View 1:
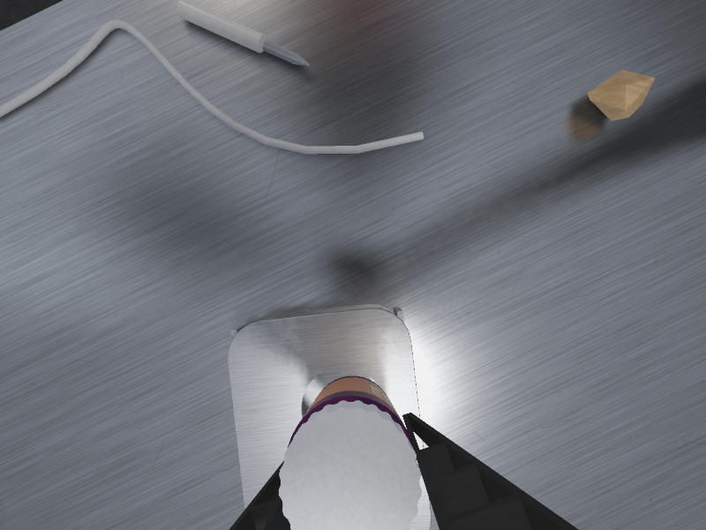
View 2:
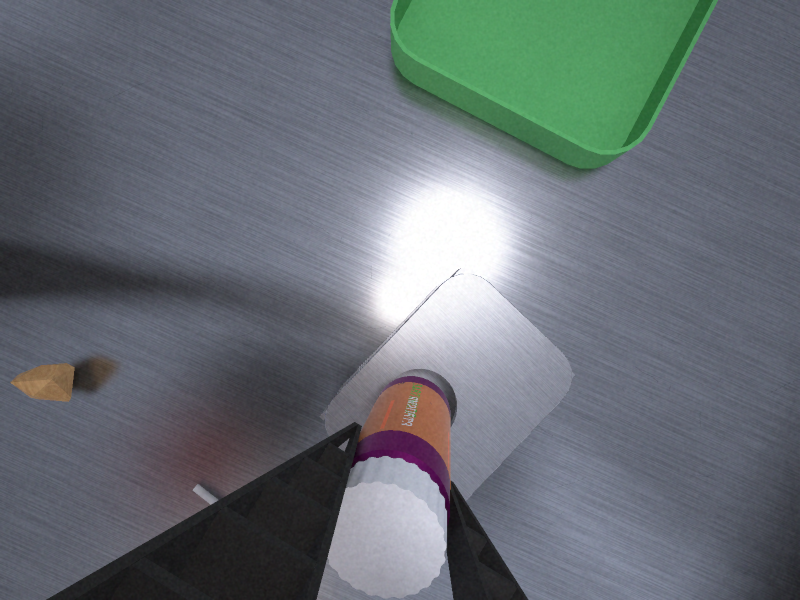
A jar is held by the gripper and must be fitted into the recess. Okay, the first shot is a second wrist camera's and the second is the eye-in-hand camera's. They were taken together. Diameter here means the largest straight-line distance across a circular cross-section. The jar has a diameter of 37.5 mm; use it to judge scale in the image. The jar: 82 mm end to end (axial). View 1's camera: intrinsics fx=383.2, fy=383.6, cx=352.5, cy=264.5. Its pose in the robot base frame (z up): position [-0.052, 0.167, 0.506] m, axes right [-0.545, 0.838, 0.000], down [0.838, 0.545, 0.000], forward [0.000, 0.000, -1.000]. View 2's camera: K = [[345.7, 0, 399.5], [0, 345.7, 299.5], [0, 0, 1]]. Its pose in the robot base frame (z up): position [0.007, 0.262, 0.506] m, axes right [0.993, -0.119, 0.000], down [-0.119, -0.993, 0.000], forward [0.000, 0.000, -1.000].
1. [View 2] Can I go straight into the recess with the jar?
No. Swing the jar's tail end 9 deg right and 6 deg to the near side, pivoting on its leading end. Shift the jar 3.7 mm right and 3.4 mm to the far side. Then slide it straight in.
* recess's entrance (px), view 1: [343, 408]
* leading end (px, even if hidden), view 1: [352, 417]
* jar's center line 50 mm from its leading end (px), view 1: [351, 447]
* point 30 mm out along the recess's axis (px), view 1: [341, 435]
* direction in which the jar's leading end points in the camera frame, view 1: [0.01, 0.19, 0.98]
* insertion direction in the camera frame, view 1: [0.00, 0.00, 1.00]
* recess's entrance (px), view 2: [419, 406]
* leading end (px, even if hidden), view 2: [413, 410]
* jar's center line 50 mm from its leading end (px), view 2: [398, 470]
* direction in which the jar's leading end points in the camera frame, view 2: [0.14, -0.13, 0.98]
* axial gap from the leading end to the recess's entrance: 15.3 mm
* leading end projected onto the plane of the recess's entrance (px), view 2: [412, 401]
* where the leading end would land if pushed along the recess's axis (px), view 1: [352, 405]
